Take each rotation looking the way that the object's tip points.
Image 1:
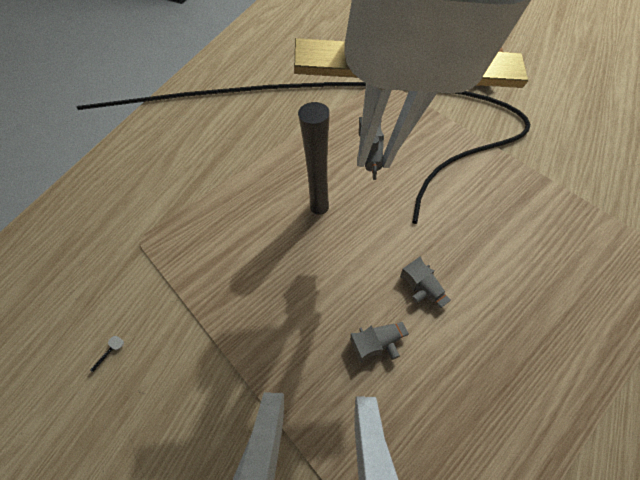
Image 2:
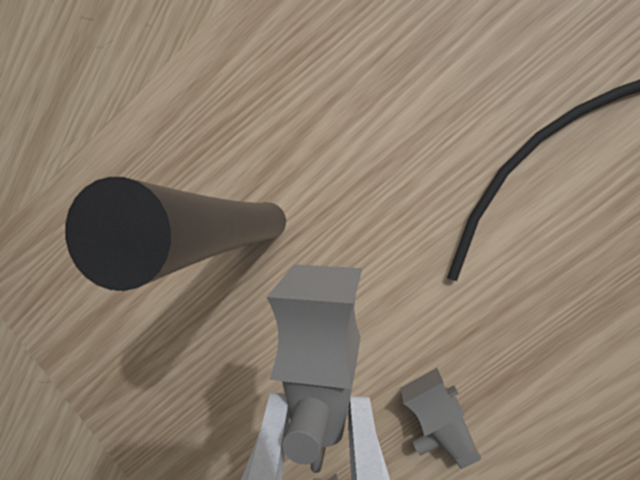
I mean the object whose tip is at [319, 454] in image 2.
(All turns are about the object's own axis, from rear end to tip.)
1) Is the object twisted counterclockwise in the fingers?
No
